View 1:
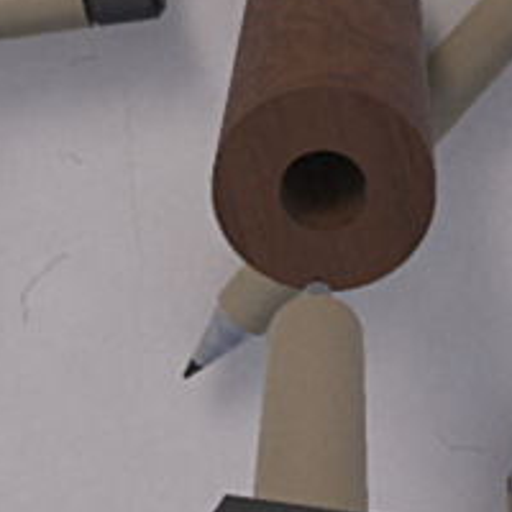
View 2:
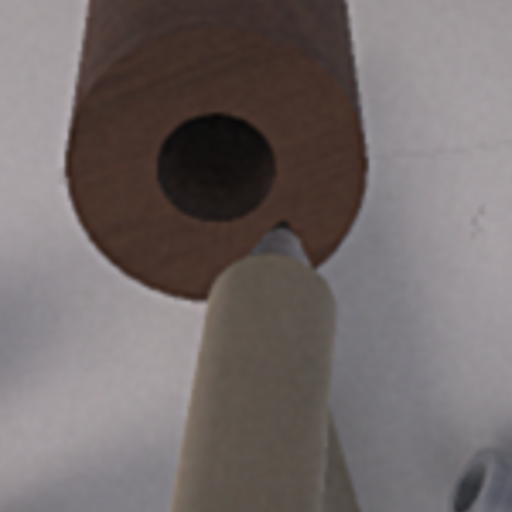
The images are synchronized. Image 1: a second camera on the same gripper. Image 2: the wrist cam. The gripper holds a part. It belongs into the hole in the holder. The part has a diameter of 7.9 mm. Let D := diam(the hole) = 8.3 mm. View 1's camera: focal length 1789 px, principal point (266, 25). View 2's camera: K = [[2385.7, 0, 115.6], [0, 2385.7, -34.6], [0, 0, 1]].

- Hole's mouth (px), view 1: (323, 191)
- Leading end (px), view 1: (318, 281)
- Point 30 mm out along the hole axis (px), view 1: (314, 354)
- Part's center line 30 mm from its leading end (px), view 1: (312, 443)
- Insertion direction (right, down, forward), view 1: [0.05, -0.33, 0.94]
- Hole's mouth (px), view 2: (216, 168)
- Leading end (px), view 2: (283, 225)
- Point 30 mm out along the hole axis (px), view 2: (214, 387)
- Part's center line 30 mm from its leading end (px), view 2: (251, 469)
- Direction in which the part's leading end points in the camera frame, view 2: [0.12, -0.34, 0.93]
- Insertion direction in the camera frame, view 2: [0.04, -0.34, 0.94]
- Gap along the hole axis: 9 mm
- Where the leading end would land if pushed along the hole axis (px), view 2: (280, 165)
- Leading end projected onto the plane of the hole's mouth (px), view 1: (320, 234)
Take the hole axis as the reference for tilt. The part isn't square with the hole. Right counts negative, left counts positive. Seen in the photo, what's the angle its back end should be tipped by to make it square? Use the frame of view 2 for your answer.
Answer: -5°
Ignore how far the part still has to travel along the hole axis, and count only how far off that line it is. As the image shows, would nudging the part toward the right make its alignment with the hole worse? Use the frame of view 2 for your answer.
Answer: Yes
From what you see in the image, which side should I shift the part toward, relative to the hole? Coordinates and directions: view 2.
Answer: The left
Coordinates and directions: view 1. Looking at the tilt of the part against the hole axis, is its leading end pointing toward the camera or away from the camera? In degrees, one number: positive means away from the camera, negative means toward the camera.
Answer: 5
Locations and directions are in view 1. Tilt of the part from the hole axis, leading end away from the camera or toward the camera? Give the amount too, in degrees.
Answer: Away, 5°
